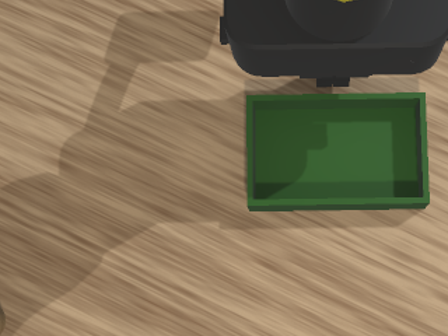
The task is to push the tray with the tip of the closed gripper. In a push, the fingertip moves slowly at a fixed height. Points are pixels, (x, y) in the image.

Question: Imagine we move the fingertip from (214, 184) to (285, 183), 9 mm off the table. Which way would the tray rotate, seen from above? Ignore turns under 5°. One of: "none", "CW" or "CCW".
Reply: CCW
